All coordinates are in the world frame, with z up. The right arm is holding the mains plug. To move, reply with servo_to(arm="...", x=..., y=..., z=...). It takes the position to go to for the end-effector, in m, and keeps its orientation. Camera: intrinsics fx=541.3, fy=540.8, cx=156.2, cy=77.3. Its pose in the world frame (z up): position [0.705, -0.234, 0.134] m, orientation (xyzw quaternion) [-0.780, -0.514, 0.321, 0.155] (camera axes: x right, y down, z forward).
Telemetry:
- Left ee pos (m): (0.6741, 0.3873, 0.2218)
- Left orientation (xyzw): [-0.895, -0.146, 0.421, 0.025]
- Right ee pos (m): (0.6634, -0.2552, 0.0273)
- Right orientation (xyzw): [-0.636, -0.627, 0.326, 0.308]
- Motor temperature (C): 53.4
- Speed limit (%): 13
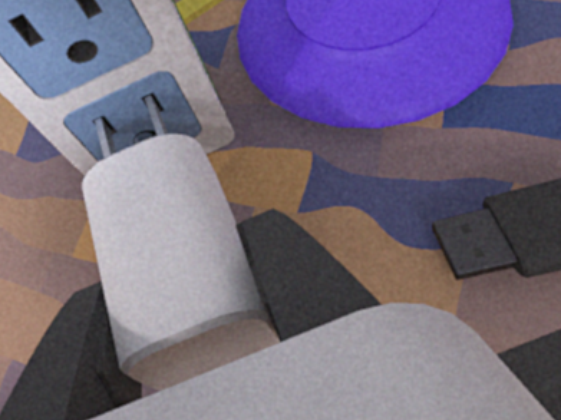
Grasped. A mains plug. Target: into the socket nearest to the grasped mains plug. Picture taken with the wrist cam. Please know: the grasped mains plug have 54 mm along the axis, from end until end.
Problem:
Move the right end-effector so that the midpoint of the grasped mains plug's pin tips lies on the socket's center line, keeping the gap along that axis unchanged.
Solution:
servo_to(arm="right", x=0.6634, y=-0.2549, z=0.0263)
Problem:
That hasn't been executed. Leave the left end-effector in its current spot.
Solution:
servo_to(arm="left", x=0.6741, y=0.3873, z=0.2218)
